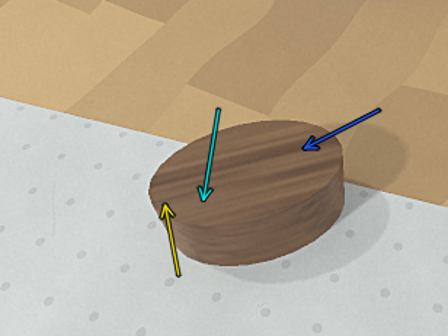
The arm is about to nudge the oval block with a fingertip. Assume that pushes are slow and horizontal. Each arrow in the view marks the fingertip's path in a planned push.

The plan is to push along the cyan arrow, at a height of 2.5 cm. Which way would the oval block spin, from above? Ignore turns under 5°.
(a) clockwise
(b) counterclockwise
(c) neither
b
